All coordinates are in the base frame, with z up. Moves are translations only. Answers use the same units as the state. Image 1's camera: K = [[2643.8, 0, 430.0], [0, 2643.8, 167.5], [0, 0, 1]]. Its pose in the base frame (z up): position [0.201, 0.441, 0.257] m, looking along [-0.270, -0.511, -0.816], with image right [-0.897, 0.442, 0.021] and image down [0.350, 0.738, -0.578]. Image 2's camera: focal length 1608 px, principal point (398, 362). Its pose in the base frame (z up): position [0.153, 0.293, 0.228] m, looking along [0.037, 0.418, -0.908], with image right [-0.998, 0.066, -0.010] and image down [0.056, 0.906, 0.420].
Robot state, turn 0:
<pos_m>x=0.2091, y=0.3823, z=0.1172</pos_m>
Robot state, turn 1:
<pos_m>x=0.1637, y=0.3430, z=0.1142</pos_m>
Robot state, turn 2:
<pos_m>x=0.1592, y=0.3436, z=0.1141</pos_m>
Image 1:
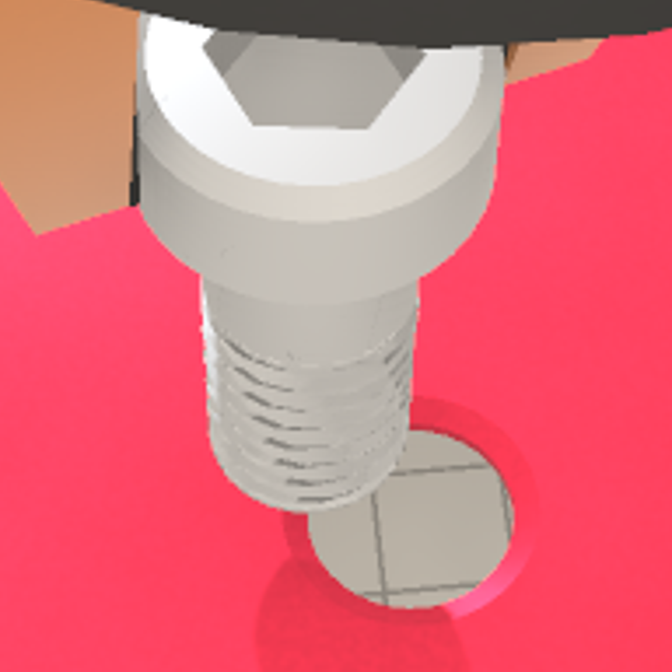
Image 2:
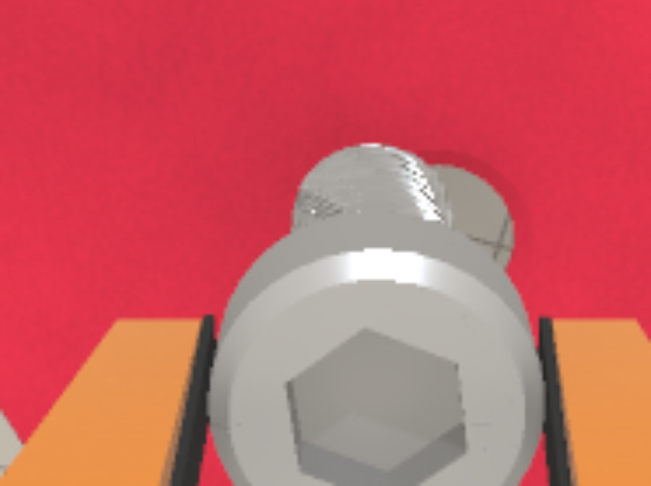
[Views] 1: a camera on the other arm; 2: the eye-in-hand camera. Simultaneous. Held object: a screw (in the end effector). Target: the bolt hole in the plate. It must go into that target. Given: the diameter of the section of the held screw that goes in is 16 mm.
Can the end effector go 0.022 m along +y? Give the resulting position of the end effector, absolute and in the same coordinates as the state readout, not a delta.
x=0.1592, y=0.3656, z=0.1141
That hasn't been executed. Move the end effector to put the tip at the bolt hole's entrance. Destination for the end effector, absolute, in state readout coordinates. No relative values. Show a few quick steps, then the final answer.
Now at x=0.1592, y=0.3436, z=0.1141
Move by x=-0.0061, y=0.0060, z=-0.0076
x: 0.1592 - 0.0061 = 0.1531
y: 0.3436 + 0.0060 = 0.3496
z: 0.1141 - 0.0076 = 0.1065
So: x=0.1531, y=0.3496, z=0.1065
